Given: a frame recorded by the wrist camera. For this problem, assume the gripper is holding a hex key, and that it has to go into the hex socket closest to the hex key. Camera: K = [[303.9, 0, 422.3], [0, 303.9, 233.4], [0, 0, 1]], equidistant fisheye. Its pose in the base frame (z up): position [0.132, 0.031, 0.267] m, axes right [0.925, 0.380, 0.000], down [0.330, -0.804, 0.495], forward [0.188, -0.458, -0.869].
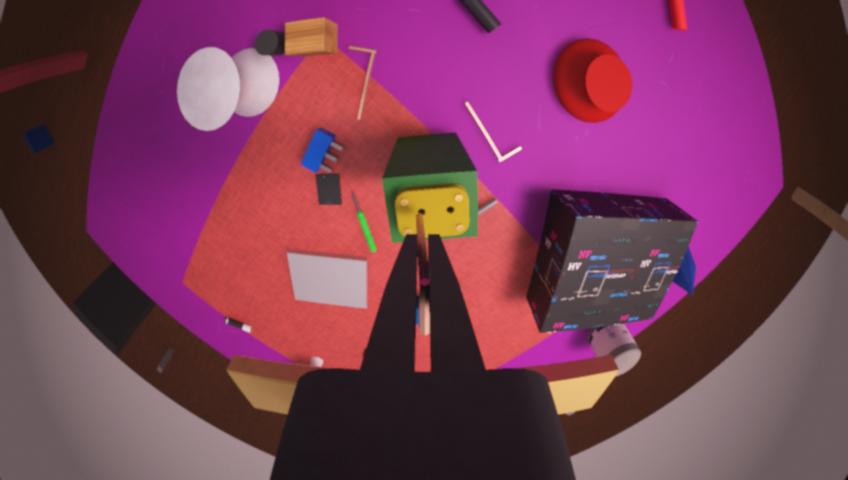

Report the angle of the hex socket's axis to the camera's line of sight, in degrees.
26°
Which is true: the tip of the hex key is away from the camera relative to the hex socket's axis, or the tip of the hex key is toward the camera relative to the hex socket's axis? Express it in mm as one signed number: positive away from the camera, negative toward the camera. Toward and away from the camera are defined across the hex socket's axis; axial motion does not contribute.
-0.8
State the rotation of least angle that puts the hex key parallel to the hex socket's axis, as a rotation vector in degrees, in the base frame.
[4, -1, 0]
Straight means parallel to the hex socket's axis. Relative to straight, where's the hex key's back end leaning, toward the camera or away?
It's leaning toward the camera.
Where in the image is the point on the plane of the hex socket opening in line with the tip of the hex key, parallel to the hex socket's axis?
(419, 210)
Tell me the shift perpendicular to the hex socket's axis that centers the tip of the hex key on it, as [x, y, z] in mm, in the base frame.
[1.4, -0.4, 0.0]
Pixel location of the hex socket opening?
(421, 212)
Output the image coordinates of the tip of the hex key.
(419, 216)
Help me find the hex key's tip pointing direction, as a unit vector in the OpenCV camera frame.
[-0.04, -0.44, 0.90]
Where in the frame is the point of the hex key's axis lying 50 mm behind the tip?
(423, 268)
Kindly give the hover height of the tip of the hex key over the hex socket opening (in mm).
6.8 mm
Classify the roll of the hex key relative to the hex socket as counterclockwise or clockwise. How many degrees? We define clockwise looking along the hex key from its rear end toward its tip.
Hard to tell from this view: probably between 13° clockwise and 21° counterclockwise. I'd look again from closer, or from another side.
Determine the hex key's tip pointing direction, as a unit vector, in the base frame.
[-0.02, -0.07, -1.00]
